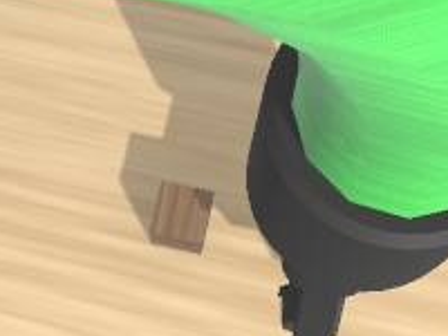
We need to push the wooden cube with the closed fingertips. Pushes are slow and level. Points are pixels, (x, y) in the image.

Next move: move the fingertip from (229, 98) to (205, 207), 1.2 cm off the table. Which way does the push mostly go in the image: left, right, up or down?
down

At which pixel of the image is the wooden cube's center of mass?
(181, 218)

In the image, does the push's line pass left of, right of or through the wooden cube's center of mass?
Right of it

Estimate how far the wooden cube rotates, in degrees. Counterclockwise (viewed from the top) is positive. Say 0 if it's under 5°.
-18
